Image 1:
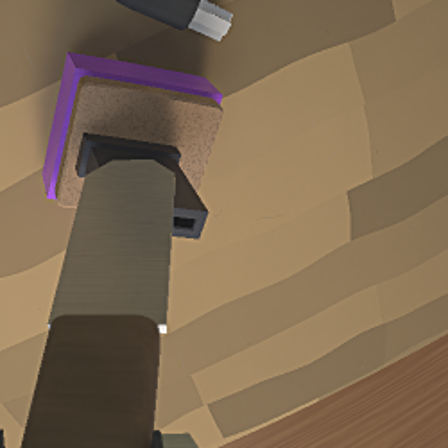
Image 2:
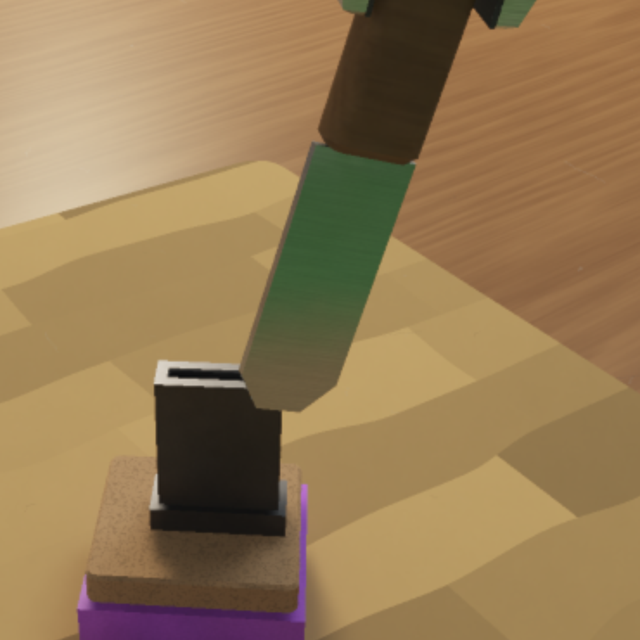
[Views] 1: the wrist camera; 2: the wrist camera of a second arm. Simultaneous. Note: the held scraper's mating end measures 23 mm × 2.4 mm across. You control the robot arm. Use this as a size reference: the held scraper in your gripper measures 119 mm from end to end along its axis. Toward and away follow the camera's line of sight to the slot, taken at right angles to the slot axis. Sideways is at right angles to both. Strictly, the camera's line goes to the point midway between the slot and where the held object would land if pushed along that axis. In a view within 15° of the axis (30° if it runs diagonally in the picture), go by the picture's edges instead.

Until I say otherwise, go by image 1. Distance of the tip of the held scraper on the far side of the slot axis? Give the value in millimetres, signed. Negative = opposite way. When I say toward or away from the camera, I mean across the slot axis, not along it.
-24.3

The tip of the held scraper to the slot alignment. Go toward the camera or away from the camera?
away
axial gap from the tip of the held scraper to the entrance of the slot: 5.3 mm
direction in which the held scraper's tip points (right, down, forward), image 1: [0.13, -0.64, 0.76]
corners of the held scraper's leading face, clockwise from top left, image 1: (112, 160), (152, 159), (152, 163), (112, 164)
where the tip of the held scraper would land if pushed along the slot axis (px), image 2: (276, 427)
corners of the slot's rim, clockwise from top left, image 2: (170, 368), (270, 372), (269, 380), (168, 376)
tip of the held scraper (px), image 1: (132, 161)
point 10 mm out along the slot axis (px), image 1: (166, 238)
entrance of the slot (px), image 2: (219, 374)
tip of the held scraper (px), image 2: (277, 409)
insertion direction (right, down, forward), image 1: [-0.16, -0.55, 0.82]
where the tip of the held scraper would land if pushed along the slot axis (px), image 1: (128, 153)
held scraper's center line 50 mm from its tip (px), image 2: (348, 200)

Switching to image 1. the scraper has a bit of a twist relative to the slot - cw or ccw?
ccw
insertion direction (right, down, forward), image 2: [0.01, 0.83, 0.55]

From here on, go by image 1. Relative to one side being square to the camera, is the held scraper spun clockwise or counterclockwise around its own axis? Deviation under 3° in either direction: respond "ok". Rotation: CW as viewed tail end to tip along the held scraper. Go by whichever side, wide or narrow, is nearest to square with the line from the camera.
counterclockwise
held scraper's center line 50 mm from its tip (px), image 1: (112, 291)
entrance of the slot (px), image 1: (157, 220)
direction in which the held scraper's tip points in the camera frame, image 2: [-0.26, 0.88, 0.40]

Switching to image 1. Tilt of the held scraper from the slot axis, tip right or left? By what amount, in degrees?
right, 18°

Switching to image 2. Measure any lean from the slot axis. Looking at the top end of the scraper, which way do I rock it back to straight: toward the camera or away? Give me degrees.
Toward the camera, 10°

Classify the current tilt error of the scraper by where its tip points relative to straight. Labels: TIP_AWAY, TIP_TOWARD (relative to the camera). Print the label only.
TIP_TOWARD

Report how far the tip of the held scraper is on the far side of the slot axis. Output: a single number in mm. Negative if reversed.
-20.3

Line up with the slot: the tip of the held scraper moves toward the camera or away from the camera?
away
